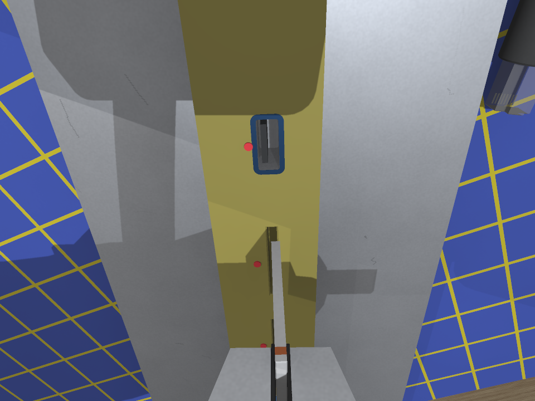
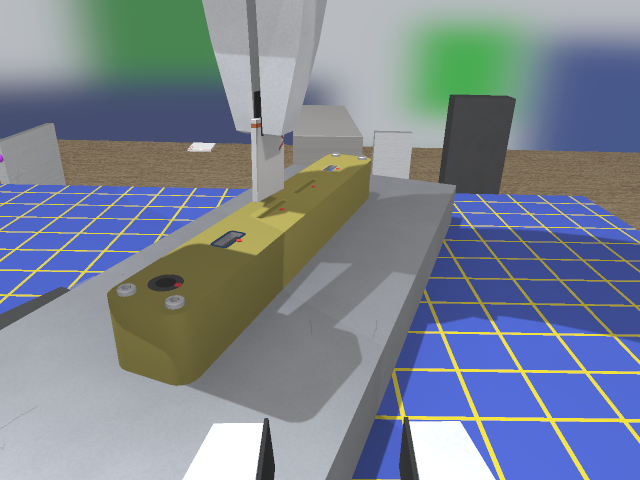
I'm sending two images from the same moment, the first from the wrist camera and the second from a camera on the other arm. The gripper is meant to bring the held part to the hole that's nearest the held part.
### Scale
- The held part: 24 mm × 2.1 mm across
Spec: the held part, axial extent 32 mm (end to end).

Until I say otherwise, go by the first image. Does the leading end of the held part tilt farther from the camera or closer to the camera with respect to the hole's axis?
Closer

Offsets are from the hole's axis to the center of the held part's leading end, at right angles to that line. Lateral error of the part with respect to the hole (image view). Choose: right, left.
Right

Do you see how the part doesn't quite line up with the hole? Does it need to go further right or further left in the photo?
It needs to go further left.

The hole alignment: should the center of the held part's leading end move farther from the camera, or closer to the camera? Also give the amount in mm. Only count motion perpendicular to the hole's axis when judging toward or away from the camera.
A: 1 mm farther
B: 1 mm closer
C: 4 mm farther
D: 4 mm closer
A

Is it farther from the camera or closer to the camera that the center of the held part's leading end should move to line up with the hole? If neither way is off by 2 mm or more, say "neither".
neither

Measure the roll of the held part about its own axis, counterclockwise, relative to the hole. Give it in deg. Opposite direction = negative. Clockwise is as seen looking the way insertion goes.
-1

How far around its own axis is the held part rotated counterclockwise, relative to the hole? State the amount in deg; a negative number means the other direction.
-1
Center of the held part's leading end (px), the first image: [276, 275]
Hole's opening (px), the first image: [273, 263]
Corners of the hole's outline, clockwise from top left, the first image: [266, 227], [276, 227], [279, 294], [270, 294]
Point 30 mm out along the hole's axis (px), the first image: [274, 360]
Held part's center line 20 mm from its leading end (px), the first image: [279, 343]
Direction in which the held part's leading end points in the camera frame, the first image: [-0.01, -0.58, 0.81]
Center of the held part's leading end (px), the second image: [269, 195]
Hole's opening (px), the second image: [272, 208]
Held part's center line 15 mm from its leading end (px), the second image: [268, 159]
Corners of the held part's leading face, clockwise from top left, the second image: [252, 202], [279, 188], [284, 188], [257, 202]
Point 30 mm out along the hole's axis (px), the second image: [271, 137]
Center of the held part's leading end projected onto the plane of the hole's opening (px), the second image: [269, 209]
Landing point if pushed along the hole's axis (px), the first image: [276, 259]
